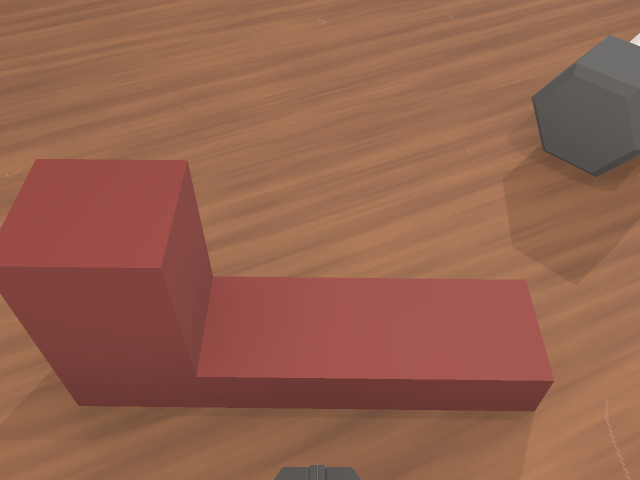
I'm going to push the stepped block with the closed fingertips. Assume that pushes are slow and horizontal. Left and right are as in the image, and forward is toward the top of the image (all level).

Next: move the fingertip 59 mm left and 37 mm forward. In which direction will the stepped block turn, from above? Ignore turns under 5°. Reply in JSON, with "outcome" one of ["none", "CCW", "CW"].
{"outcome": "CW"}

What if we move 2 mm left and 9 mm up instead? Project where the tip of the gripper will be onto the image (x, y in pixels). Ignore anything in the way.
(307, 465)

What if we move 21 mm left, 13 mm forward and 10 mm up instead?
(232, 411)

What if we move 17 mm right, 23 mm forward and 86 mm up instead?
(428, 138)
